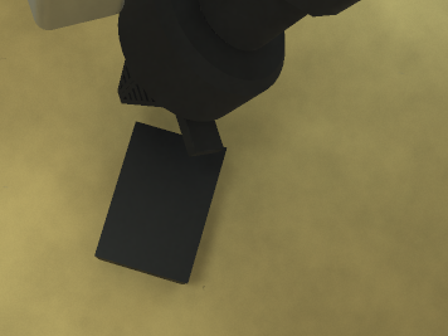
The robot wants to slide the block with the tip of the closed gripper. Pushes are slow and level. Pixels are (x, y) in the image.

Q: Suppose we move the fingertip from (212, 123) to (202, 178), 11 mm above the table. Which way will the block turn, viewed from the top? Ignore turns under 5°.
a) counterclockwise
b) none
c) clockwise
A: c
